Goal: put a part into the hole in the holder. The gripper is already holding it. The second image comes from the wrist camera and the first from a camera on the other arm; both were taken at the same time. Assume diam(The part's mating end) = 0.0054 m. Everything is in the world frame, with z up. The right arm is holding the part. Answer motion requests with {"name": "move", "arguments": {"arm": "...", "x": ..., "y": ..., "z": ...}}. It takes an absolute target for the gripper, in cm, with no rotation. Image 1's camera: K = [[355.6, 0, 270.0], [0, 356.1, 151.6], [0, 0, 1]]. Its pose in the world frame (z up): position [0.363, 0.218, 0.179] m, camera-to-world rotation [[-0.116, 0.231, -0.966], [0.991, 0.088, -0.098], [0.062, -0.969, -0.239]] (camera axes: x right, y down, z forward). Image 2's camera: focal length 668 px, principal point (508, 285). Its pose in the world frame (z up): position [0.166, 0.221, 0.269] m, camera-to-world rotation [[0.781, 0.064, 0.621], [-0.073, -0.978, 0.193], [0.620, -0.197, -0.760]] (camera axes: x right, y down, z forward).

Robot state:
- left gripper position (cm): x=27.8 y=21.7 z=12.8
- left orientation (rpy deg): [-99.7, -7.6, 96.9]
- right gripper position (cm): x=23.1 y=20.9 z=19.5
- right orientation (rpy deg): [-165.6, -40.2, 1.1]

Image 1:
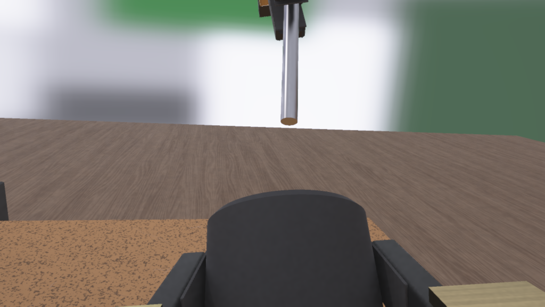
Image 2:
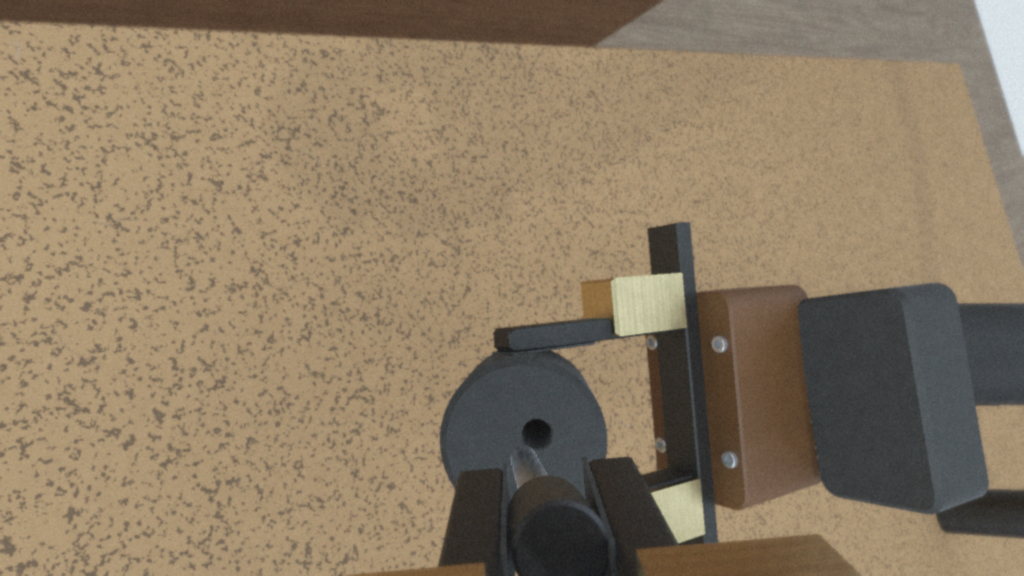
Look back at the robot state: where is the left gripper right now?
x=27.8 y=21.7 z=12.8
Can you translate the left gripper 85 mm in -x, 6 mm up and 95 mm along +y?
{"name": "move", "arguments": {"arm": "left", "x": 19.3, "y": 31.2, "z": 13.4}}
